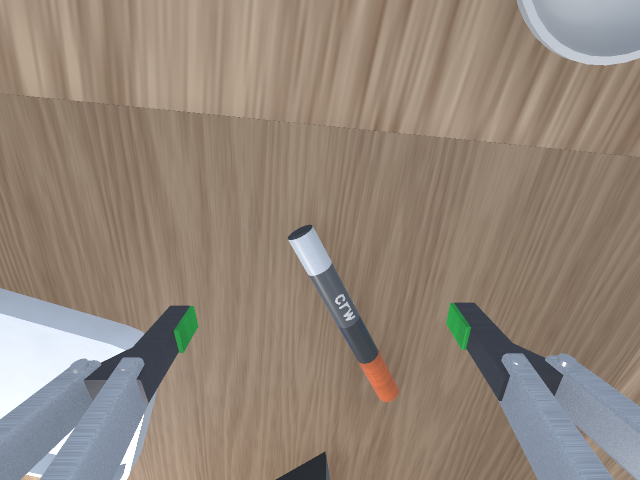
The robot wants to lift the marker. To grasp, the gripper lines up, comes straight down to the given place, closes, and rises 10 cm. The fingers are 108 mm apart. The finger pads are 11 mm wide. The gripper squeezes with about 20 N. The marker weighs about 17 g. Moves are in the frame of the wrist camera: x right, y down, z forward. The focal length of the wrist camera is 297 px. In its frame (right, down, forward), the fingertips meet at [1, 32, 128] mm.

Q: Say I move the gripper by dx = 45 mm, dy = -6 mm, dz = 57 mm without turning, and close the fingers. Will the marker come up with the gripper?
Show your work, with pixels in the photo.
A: Open fingertips: [306, 283] and [480, 281]
Their height above the table: 5 mm
Way in: clear.
The fingers overlap it by 11 mm from their tips.
Width at the pads: 15 mm
Once gripped, the pads press on it head-on.
Weight: about 17 g
Center of mass: [349, 322], 31 mm horizontally from the middle of where it's gripped
The pads can hold that.
Answer: Yes.

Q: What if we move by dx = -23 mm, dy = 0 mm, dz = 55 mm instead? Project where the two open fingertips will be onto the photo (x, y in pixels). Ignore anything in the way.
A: [196, 293] and [371, 291]

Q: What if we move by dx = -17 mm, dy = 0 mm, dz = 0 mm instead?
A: [157, 316] and [408, 313]

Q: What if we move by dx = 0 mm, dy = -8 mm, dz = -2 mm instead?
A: [194, 298] and [449, 295]

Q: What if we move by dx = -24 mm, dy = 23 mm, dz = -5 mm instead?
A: [132, 374] and [394, 371]
